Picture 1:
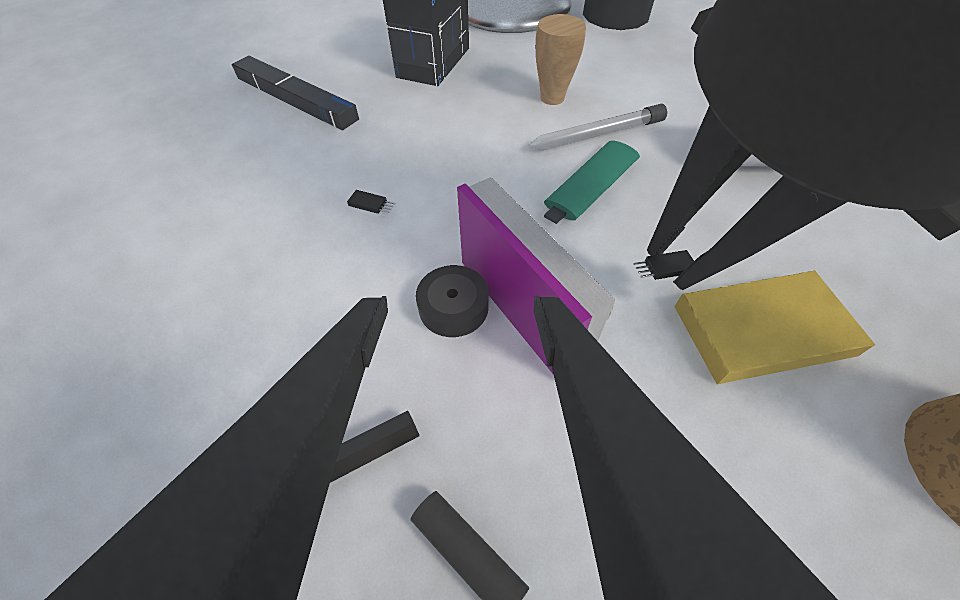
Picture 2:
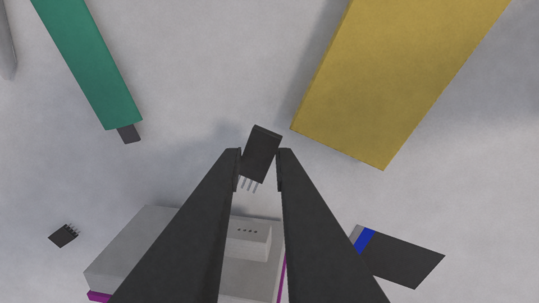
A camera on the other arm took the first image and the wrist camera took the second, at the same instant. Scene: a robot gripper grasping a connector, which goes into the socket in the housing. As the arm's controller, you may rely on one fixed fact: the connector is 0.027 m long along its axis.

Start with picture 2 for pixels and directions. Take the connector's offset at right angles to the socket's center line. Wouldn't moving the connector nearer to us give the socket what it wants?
No

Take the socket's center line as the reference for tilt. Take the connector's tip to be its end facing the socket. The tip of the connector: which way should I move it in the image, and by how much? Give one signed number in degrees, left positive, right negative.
-20°

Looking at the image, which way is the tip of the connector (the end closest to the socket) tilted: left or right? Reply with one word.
left

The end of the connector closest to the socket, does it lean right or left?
It leans left.

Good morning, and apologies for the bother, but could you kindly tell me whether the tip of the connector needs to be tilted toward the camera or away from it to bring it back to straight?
Toward

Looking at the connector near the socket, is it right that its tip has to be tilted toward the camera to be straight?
Yes

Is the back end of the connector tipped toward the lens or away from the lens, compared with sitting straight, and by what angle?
Toward the lens, 3°

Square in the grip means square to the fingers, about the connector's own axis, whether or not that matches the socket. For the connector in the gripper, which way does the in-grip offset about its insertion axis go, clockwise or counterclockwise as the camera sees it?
clockwise
